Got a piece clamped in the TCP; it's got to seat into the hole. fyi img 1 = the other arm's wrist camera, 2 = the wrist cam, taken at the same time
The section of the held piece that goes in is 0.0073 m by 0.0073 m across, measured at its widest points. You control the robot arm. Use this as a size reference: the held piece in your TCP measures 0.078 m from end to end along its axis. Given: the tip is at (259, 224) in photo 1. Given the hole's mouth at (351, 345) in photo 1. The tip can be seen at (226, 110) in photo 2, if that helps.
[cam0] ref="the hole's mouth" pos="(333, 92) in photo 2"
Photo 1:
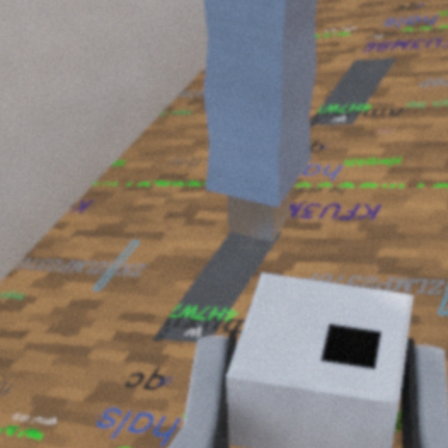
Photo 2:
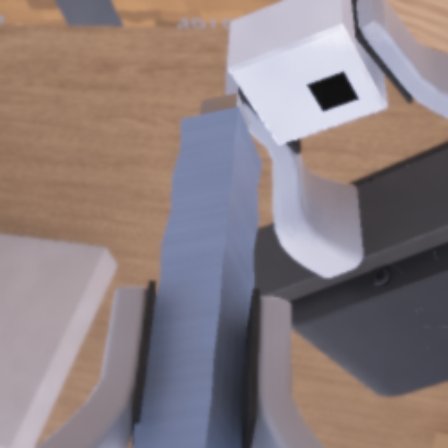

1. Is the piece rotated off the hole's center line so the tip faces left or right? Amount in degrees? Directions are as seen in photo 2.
0.9° right
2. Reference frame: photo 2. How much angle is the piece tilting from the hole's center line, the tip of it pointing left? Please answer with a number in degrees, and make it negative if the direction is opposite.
-0.9
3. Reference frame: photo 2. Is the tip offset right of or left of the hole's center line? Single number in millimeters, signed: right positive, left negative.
-20.9
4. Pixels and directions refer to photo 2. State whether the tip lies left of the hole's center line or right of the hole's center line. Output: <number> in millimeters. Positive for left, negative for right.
+20.9
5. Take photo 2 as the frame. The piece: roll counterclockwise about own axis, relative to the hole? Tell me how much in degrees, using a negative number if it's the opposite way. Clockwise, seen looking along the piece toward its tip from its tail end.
-9.1
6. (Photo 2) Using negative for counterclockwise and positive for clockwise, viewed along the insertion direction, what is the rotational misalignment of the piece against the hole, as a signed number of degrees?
+9.1°
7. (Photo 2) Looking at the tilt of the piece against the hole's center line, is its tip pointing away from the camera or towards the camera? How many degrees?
2.0° away
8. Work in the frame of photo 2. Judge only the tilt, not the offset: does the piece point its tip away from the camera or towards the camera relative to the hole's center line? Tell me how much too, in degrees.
2.0° away
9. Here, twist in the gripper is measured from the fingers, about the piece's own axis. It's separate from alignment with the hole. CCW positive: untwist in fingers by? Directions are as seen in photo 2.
-23.4°
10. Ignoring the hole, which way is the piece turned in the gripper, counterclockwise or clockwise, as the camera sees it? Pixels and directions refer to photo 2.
It's turned counterclockwise in the gripper.
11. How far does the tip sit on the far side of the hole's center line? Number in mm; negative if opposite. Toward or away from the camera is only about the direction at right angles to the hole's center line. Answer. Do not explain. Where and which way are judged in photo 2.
-3.8
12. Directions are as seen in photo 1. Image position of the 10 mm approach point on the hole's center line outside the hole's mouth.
(356, 295)
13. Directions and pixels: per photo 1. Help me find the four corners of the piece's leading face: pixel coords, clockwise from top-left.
(246, 206), (289, 217), (272, 242), (227, 231)
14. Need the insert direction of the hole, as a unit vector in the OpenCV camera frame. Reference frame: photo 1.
[-0.06, 0.77, 0.63]
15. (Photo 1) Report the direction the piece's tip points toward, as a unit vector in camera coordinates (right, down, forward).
[-0.07, 0.80, 0.60]
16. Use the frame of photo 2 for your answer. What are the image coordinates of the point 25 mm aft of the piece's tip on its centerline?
(216, 202)
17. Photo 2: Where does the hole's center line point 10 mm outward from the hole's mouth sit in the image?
(334, 125)
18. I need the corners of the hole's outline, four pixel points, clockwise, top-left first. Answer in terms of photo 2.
(306, 84), (344, 70), (359, 99), (322, 112)
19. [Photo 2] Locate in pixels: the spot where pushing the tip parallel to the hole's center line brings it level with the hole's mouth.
(228, 75)
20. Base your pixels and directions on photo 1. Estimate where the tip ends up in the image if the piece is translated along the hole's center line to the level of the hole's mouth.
(258, 274)
